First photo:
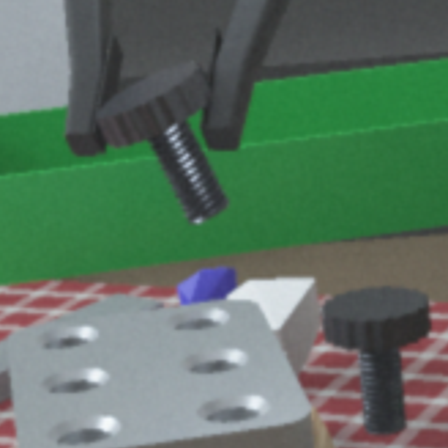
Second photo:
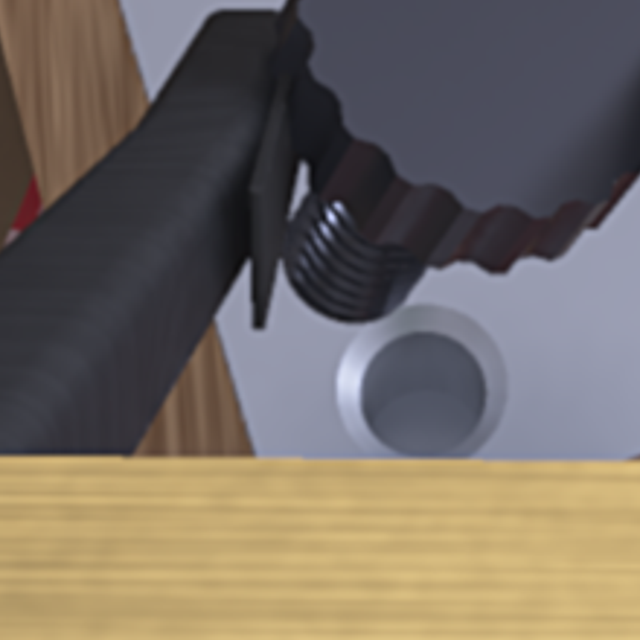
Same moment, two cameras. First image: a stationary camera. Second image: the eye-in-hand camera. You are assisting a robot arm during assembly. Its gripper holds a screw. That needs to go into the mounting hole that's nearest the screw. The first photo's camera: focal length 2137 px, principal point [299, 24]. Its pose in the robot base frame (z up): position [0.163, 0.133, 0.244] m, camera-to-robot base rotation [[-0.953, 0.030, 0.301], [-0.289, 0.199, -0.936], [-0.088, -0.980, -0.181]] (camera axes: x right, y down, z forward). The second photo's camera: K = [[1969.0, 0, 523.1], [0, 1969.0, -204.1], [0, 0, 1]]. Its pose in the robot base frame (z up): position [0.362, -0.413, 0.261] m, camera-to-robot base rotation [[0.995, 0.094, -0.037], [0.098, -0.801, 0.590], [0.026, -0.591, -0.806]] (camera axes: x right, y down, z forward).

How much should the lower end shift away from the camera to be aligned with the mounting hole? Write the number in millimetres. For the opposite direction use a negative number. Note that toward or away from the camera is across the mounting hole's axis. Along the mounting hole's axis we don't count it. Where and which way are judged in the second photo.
-1.4
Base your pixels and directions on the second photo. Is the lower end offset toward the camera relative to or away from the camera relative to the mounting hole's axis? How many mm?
away, 1.4 mm
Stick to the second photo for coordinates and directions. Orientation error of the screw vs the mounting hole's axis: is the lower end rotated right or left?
left
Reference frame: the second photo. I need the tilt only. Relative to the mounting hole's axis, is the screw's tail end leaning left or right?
right
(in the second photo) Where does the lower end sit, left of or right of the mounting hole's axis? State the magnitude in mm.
left, 5.9 mm
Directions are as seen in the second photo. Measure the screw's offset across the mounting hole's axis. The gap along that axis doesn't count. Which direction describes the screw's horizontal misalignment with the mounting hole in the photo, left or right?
Left
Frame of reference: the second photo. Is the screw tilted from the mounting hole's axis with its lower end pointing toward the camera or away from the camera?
toward
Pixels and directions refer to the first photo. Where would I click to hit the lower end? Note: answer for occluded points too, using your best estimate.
[209, 212]
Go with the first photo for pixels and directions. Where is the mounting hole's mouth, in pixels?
[197, 319]
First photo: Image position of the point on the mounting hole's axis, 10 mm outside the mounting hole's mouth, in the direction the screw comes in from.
[193, 281]
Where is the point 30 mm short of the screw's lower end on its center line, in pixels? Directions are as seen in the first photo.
[155, 106]
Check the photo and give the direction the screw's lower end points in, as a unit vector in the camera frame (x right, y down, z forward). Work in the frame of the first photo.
[0.43, 0.88, 0.19]
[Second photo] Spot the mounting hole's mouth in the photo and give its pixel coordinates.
[422, 385]
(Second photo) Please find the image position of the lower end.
[346, 262]
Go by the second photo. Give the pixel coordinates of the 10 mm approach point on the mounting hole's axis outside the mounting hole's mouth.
[420, 347]
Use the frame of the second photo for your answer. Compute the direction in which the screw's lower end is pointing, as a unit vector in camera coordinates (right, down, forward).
[-0.36, 0.63, 0.69]
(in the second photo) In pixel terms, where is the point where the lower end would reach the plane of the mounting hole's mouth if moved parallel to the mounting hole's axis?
[360, 378]
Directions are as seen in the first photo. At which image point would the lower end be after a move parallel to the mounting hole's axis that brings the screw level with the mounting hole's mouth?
[219, 319]
